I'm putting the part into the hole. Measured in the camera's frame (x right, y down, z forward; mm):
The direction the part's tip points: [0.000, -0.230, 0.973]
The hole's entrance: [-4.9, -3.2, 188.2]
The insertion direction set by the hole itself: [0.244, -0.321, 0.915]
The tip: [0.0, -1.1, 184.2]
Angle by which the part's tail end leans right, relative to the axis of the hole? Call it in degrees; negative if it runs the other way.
14
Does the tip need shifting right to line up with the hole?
No
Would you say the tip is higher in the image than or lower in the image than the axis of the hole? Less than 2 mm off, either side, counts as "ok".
ok
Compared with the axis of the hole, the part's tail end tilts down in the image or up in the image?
Up
